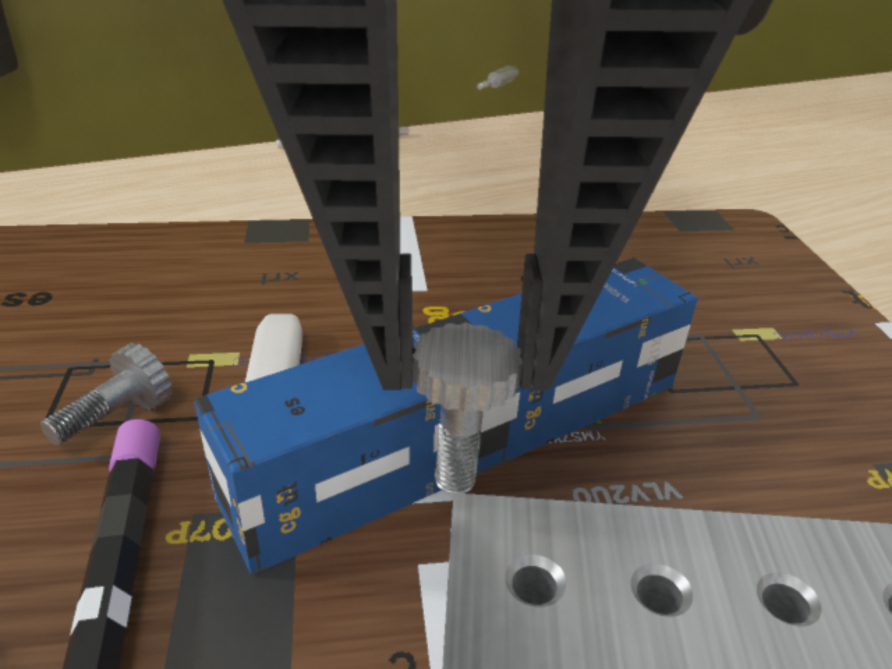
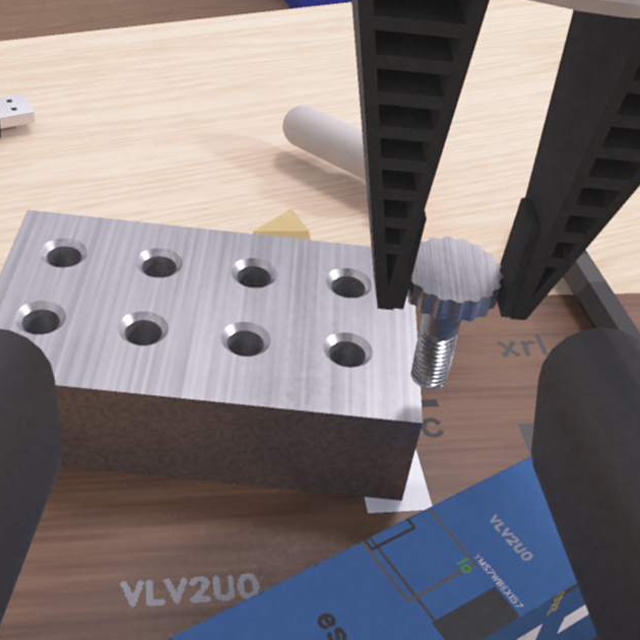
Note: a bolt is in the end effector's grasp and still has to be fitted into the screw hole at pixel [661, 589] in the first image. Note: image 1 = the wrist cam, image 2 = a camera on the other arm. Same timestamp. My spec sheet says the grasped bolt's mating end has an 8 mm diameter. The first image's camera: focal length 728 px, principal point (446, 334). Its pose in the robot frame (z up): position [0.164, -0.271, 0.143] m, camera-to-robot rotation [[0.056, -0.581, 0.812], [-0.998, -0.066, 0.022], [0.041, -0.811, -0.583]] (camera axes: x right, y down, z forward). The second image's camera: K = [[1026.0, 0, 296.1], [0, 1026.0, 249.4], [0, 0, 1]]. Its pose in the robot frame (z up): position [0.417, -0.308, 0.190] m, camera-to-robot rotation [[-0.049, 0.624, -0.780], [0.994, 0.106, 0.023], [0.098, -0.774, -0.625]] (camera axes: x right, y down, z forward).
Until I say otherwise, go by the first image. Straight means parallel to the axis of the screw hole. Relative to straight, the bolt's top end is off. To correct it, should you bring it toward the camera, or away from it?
toward
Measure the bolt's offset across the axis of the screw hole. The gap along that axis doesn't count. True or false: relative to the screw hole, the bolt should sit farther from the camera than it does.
False
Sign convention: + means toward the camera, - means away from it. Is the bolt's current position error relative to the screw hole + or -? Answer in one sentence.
The error is -.
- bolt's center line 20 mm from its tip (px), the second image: (444, 308)
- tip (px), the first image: (455, 480)
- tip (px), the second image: (428, 376)
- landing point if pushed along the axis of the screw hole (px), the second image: (421, 405)
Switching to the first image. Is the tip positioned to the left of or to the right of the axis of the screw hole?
left
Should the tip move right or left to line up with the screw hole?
right
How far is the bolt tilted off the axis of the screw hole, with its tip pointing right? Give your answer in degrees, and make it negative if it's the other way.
-1
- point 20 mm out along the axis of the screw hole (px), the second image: (252, 272)
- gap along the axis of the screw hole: 9.1 mm
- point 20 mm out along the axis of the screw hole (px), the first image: (686, 517)
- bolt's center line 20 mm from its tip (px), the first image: (463, 401)
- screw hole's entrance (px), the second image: (245, 339)
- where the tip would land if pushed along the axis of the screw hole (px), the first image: (452, 511)
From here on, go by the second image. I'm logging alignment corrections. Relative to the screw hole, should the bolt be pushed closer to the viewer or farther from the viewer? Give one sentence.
It should be pushed farther from the viewer.
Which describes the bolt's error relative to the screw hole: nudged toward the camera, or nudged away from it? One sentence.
It's nudged toward the camera.
